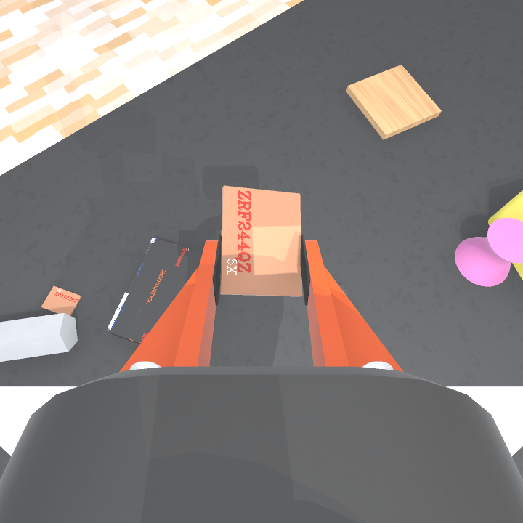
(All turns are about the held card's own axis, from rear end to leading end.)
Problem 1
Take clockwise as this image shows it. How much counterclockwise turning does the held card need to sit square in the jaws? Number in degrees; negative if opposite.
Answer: +15
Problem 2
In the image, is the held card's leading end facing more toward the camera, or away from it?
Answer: away
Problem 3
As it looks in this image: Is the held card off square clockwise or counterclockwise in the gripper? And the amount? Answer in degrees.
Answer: 15 degrees clockwise
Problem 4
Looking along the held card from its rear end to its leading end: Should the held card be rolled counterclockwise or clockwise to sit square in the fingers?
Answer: counterclockwise
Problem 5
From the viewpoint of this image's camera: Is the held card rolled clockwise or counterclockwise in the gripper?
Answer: clockwise
